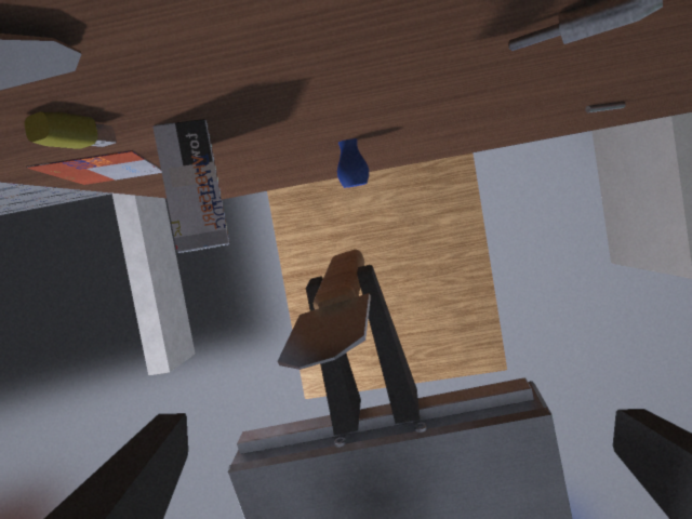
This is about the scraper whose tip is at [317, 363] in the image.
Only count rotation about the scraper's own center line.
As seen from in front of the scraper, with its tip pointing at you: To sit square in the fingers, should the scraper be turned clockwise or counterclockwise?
clockwise

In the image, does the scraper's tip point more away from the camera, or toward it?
toward
